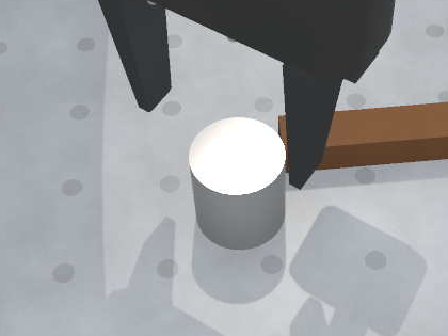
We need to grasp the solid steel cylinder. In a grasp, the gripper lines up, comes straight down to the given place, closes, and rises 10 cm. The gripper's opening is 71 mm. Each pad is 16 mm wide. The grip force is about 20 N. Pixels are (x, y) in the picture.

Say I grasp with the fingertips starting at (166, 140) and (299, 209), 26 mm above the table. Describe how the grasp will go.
It's held firmly, and lifts cleanly.
